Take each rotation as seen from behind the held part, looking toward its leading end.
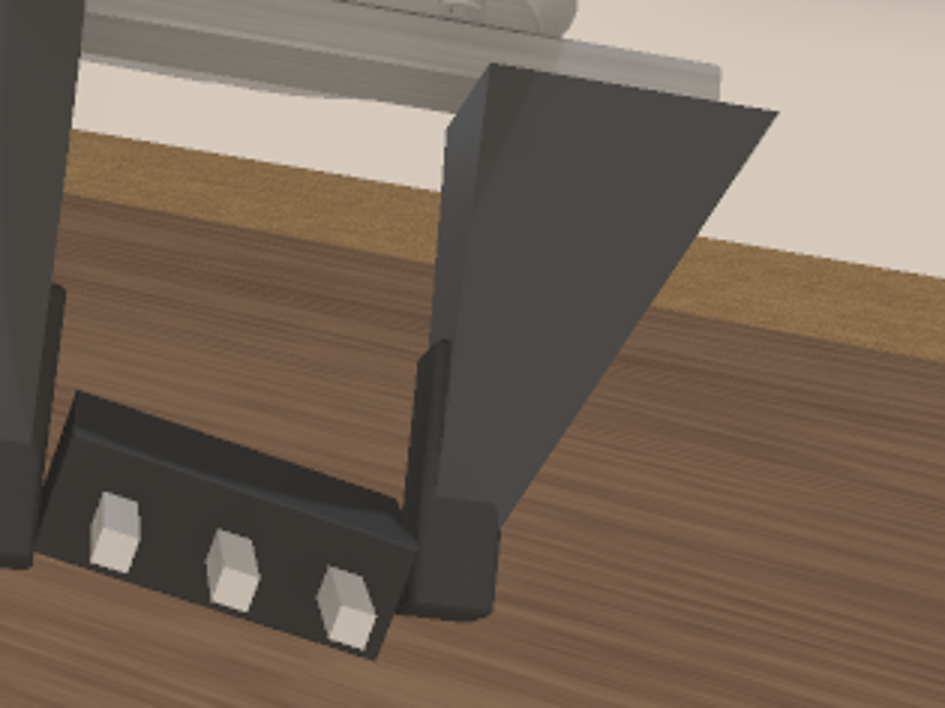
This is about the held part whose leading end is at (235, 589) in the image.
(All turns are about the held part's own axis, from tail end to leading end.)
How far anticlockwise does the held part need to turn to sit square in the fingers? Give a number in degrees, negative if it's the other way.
-11.6

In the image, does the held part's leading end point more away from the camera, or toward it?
Toward
